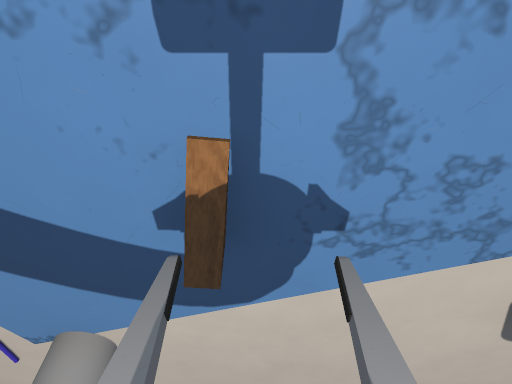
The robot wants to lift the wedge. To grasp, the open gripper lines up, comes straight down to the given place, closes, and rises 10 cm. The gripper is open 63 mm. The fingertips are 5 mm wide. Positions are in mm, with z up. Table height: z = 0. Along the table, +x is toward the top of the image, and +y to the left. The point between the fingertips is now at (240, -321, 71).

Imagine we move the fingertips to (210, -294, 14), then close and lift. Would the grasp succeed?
Yes
